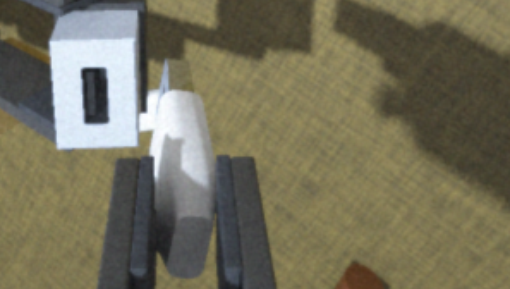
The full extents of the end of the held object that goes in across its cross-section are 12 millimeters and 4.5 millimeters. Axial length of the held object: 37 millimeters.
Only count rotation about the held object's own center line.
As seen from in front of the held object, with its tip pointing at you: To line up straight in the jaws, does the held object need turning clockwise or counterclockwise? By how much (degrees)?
clockwise, 11 degrees
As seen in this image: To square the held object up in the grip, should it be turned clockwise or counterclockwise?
counterclockwise
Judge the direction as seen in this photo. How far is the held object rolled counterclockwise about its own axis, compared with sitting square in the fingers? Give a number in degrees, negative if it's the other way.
-11
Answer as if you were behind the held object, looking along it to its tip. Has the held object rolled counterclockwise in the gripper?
no
